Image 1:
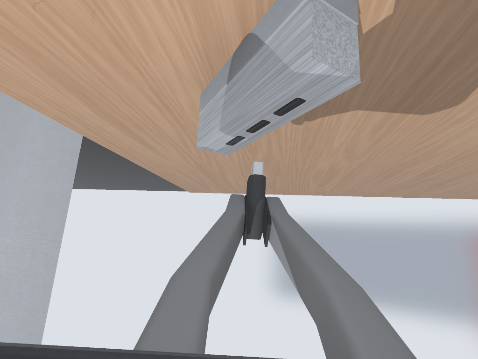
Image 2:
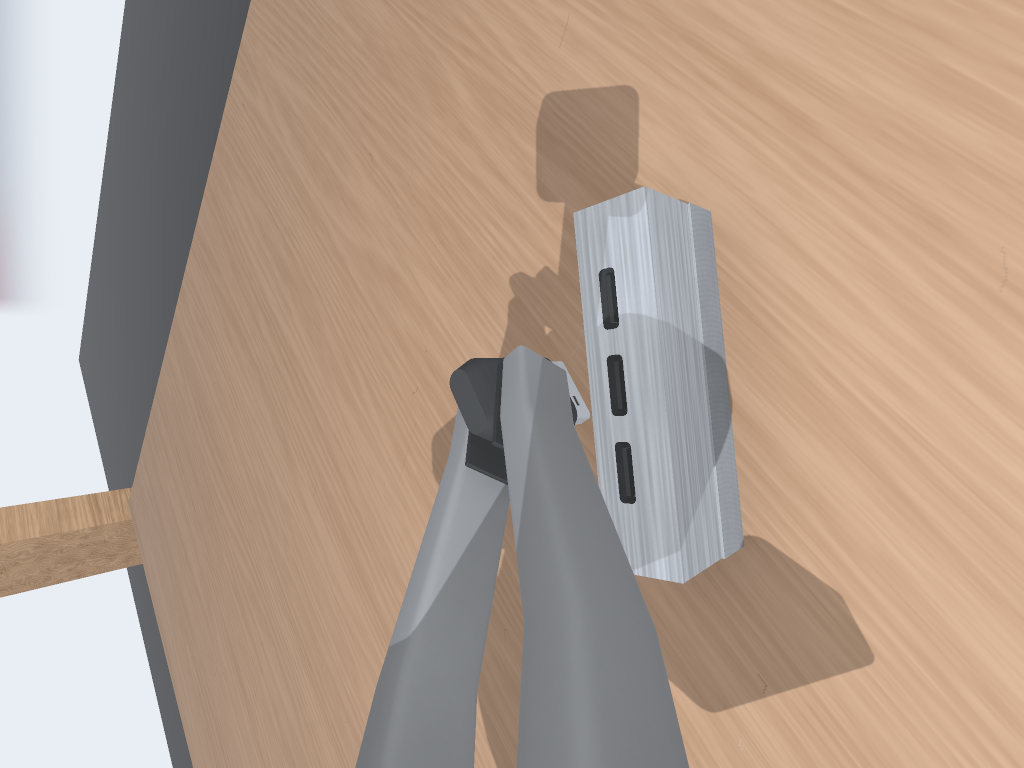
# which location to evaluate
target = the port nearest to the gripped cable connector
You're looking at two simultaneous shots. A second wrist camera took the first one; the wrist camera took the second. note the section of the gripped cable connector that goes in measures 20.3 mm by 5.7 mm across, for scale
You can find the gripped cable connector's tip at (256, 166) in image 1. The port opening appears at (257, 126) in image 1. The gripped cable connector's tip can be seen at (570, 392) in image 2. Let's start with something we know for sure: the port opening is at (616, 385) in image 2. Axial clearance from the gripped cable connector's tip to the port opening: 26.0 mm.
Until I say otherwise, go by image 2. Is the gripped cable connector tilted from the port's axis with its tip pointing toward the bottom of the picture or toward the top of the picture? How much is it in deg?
0.0 deg

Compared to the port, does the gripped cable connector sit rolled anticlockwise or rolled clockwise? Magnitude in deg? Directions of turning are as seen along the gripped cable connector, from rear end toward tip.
Anticlockwise, 27.0 deg

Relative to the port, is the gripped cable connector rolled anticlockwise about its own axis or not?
Yes

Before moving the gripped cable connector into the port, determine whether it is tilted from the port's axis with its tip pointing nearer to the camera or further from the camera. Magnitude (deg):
Further, 1.1 deg
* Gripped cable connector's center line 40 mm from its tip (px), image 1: (253, 233)
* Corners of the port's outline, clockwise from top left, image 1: (244, 131), (262, 119), (271, 122), (252, 133)
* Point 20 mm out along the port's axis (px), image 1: (256, 157)
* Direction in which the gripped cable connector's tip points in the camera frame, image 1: [0.07, -0.97, 0.23]
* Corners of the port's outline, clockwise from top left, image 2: (606, 355), (622, 353), (628, 415), (611, 416)
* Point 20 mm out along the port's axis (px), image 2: (581, 388)
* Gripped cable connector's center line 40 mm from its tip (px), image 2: (475, 400)
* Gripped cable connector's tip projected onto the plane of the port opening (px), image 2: (617, 387)
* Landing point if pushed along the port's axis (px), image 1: (258, 126)
